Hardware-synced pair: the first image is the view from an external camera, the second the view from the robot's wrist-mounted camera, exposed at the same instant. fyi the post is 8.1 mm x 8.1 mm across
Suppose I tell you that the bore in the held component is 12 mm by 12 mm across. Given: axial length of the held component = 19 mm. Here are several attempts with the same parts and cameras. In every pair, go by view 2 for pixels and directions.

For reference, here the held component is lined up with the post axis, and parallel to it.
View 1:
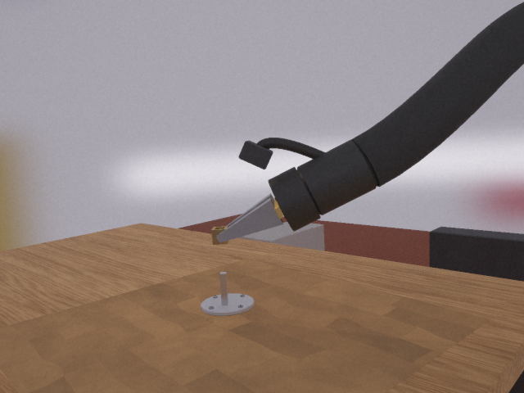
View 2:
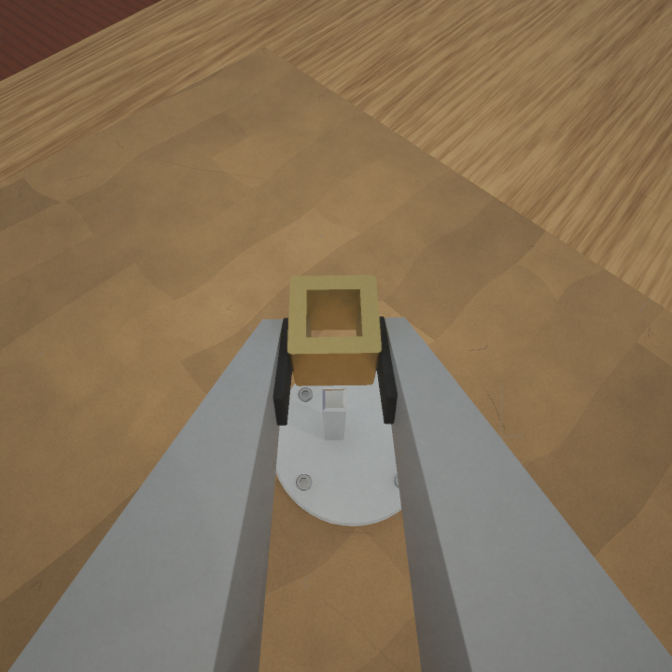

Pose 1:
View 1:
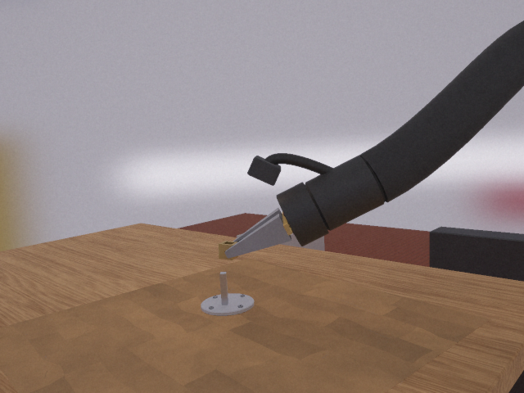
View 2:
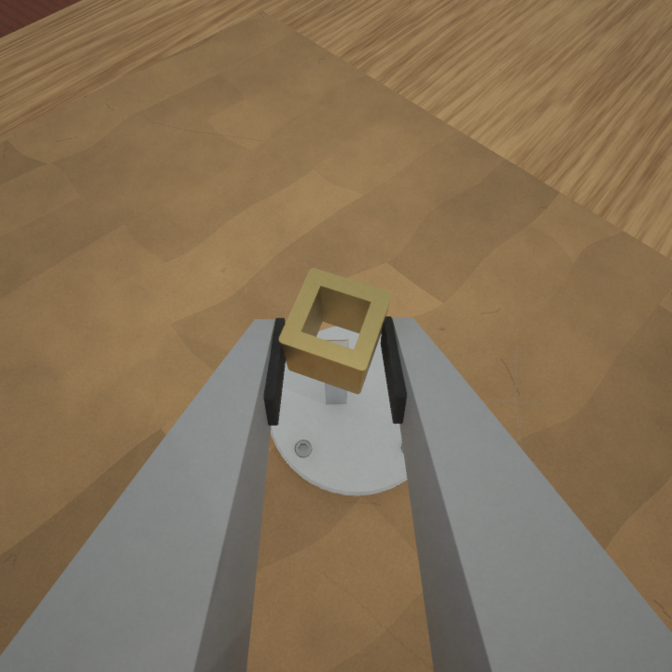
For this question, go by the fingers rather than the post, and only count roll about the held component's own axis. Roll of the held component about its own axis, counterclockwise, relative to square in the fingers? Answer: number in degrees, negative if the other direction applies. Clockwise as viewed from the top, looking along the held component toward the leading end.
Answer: -21
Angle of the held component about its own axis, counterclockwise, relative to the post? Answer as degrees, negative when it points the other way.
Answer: -21
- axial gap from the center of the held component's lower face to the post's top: 19 mm

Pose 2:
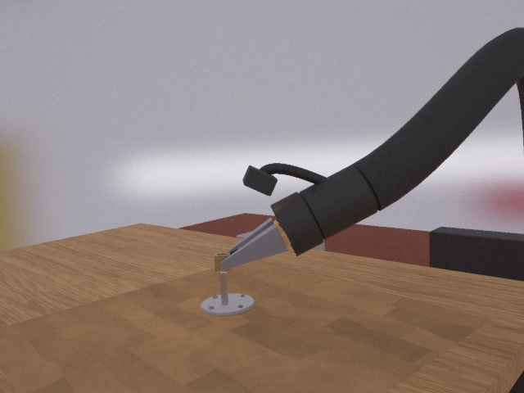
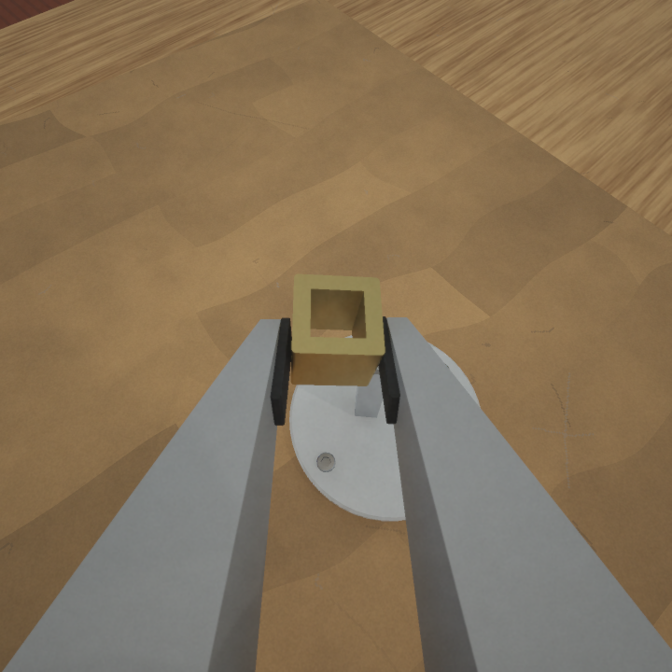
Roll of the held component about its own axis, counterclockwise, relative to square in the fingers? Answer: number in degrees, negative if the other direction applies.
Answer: 0
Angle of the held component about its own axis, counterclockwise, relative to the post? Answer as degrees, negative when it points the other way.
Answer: 6
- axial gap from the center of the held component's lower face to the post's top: 8 mm

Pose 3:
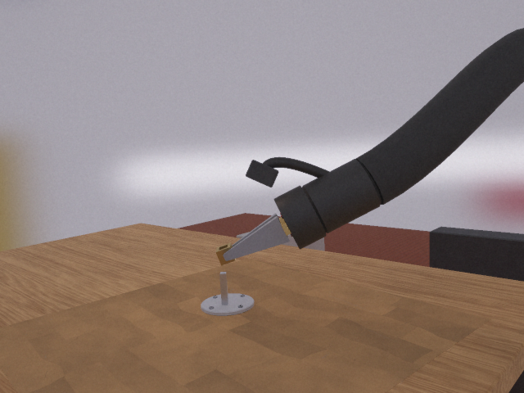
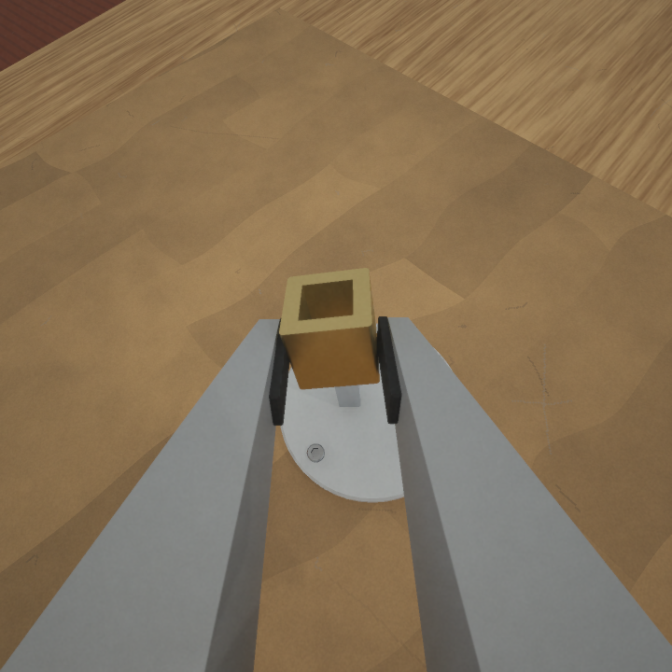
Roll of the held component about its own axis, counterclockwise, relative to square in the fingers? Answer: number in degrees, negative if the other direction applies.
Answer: -2
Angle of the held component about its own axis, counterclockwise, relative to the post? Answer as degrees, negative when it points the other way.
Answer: 1
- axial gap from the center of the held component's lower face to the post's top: 15 mm

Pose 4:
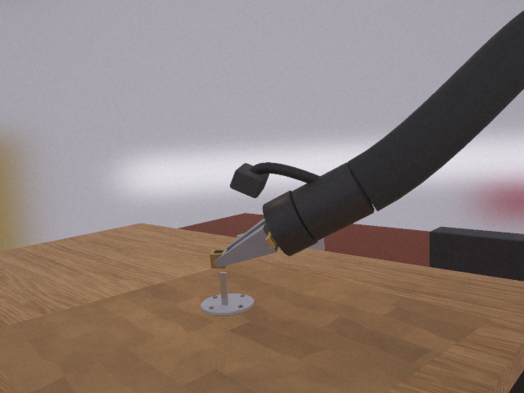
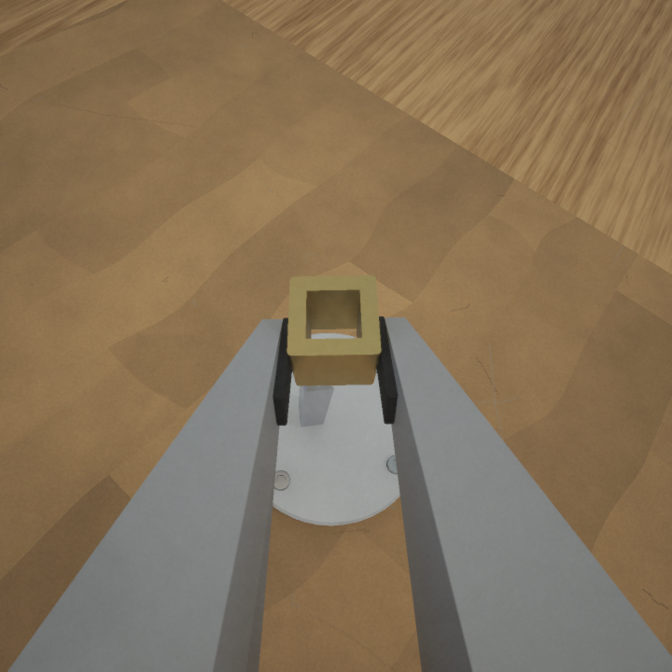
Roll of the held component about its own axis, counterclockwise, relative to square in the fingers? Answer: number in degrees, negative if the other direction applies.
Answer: 0
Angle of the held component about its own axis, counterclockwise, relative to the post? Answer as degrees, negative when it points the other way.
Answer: -7
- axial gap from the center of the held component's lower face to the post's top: 8 mm
